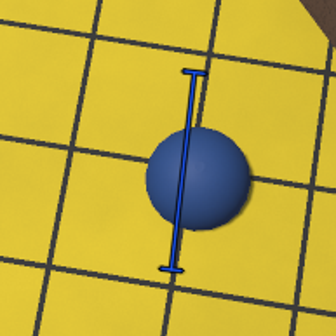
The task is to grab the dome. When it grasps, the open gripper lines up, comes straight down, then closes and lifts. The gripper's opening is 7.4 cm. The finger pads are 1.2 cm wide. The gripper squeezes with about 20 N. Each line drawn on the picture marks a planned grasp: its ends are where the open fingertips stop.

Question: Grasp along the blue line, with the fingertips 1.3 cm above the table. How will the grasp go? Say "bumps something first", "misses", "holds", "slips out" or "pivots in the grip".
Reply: slips out
